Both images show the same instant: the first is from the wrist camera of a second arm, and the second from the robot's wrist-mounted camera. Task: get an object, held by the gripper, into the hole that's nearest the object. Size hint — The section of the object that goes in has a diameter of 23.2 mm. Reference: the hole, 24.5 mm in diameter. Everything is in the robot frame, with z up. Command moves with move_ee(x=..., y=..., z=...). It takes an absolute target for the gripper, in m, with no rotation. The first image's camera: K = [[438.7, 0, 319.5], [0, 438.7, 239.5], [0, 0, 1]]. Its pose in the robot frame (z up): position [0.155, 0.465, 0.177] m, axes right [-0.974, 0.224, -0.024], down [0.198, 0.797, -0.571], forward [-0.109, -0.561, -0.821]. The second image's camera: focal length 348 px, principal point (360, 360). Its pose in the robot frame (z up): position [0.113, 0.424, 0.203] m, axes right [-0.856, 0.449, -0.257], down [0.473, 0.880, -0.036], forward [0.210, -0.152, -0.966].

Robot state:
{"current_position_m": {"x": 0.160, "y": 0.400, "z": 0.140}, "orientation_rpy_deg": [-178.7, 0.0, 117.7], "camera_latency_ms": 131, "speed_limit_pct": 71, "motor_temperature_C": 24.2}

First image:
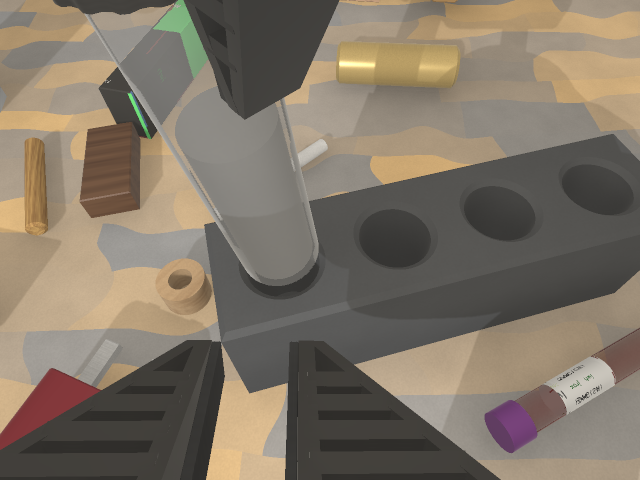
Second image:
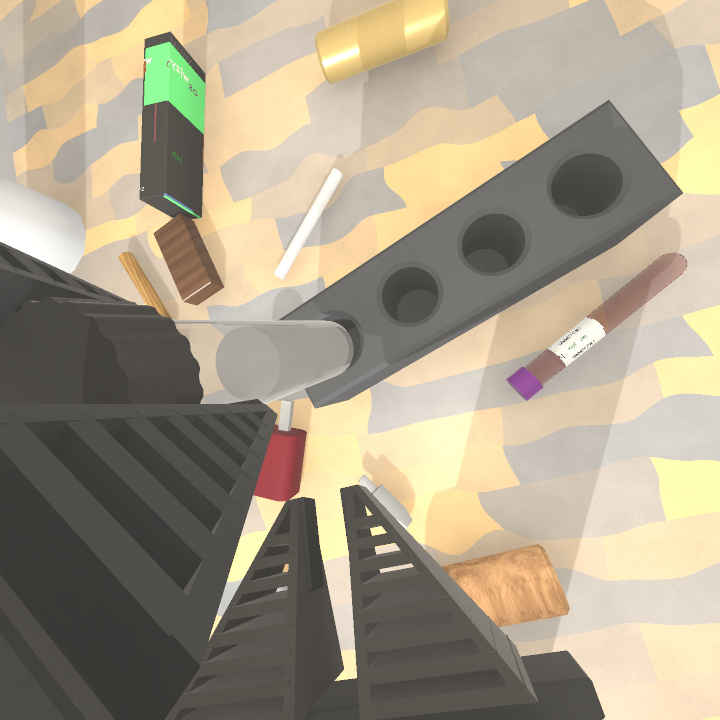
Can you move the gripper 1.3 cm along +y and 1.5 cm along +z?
move_ee(x=0.160, y=0.413, z=0.155)
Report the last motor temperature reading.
24.2 C
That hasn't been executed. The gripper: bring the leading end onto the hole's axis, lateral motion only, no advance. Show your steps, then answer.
Now at {"x": 0.160, "y": 0.400, "z": 0.140}
Move by {"x": 0.000, "y": -0.005, "z": 0.000}
x: 0.160 + 0.000 = 0.160
y: 0.400 - 0.005 = 0.395
z: 0.140 + 0.000 = 0.140
=> move_ee(x=0.160, y=0.395, z=0.140)
